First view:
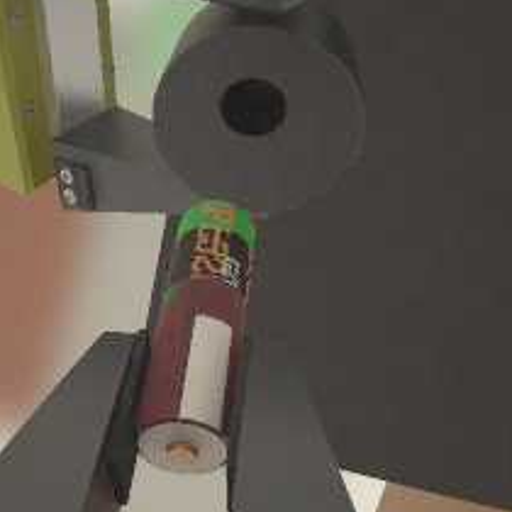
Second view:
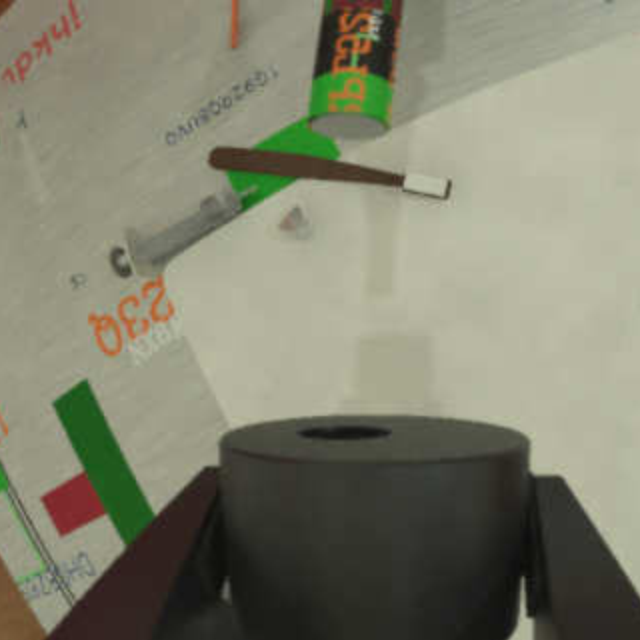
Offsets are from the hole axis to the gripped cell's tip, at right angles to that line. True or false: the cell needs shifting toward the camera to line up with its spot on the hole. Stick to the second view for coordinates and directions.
False

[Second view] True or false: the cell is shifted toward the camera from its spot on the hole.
True

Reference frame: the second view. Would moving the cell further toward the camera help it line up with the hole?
No

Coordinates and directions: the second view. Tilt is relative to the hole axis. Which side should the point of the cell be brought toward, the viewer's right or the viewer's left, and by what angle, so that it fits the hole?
The viewer's right, 3°

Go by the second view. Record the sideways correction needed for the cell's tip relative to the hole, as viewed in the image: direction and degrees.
Right, 3°

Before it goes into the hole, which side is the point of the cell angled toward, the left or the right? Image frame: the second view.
It's angled toward the left.

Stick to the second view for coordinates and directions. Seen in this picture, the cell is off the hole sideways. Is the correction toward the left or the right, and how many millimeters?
Toward the right, 0.7 mm

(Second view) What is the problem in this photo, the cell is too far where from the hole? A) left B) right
A
